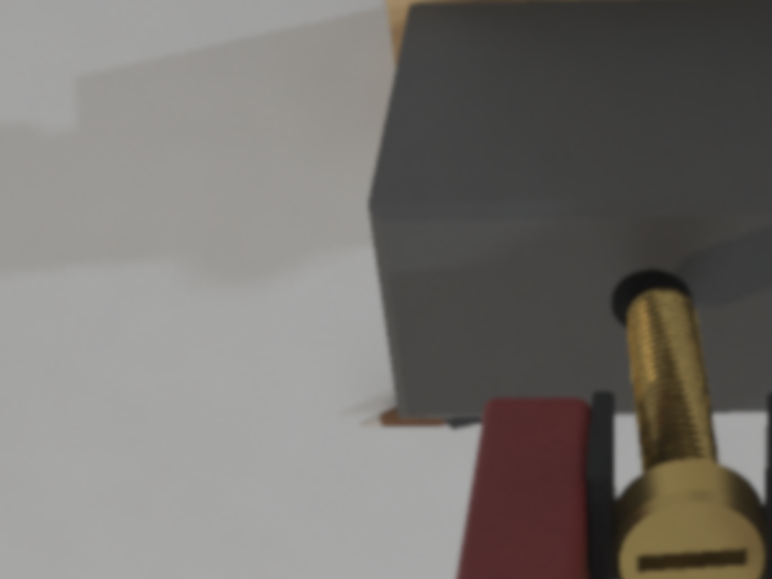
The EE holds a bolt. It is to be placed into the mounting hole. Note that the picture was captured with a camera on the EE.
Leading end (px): [661, 318]
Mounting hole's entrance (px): [652, 303]
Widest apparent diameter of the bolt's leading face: 69 px
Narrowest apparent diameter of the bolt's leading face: 59 px
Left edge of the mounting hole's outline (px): [610, 301]
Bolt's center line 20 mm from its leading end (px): [674, 417]
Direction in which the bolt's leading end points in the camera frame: [-0.05, -0.58, 0.81]
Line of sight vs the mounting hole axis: 36 degrees
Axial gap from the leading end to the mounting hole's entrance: 4.6 mm
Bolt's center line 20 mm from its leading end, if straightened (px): [658, 434]
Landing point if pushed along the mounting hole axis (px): [662, 293]
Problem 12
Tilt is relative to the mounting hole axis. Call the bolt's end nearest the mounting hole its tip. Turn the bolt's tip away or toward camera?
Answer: toward
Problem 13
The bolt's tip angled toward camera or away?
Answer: away
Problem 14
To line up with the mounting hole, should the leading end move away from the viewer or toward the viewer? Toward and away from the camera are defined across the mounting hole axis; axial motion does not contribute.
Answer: Away
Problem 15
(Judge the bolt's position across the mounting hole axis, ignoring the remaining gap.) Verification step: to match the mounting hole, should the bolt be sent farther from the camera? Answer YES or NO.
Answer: YES
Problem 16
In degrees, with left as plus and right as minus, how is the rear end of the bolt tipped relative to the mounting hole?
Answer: -4°
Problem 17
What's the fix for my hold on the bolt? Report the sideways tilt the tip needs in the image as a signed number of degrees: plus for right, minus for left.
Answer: 4°
